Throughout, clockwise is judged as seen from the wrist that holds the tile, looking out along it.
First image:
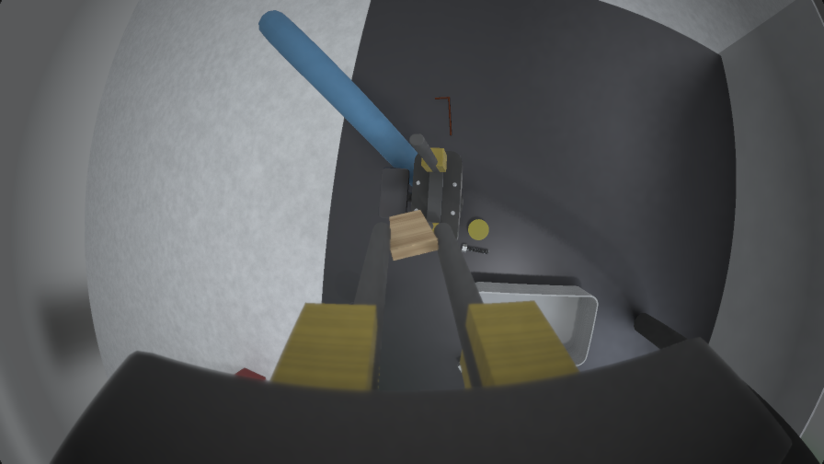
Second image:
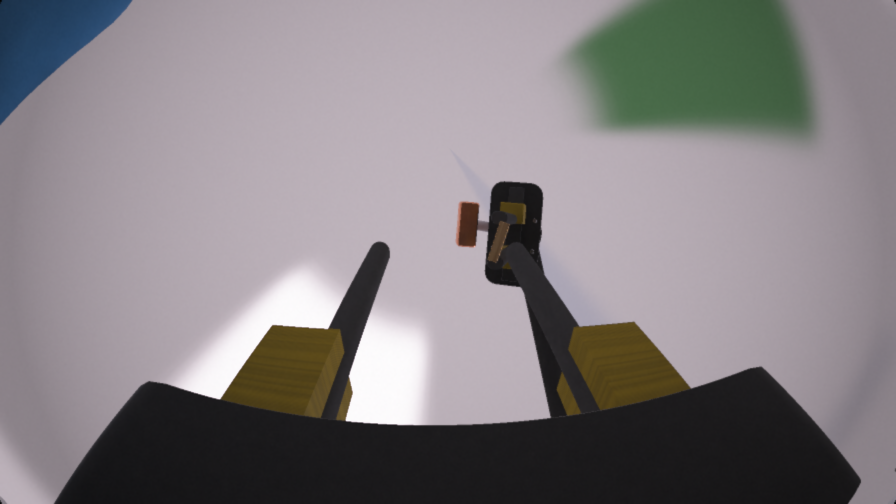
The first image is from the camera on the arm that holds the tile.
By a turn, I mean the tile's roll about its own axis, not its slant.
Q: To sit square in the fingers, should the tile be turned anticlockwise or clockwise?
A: Clockwise

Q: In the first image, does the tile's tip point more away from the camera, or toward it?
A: Away
